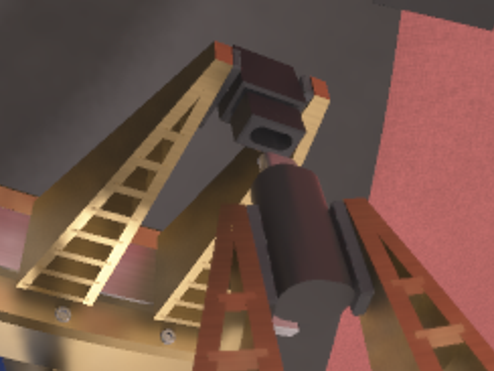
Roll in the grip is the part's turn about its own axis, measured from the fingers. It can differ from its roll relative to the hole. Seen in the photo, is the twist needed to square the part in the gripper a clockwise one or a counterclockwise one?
It's a counterclockwise twist.
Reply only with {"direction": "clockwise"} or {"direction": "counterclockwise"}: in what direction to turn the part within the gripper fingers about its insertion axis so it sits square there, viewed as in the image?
{"direction": "counterclockwise"}
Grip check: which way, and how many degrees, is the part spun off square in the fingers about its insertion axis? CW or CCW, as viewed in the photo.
CW 22°
